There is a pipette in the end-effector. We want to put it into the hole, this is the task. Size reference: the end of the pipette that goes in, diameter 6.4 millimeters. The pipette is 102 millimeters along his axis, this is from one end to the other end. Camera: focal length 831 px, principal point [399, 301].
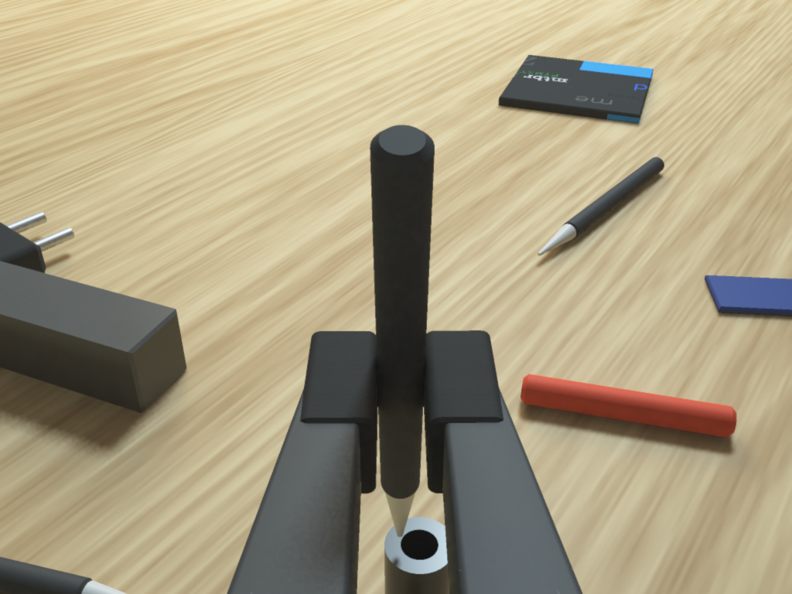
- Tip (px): [399, 534]
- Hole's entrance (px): [419, 544]
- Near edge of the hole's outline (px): [419, 560]
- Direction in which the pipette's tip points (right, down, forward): [0.00, 0.64, 0.77]
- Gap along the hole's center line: 4.0 mm
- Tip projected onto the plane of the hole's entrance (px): [399, 547]
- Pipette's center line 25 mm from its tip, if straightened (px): [400, 445]

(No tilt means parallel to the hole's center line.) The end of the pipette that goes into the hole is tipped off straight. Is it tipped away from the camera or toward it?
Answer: away

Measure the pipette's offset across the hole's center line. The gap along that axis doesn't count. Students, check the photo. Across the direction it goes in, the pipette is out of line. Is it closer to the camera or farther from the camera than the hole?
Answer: Closer

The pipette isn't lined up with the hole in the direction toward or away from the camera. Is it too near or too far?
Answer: Too near
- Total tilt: 16°
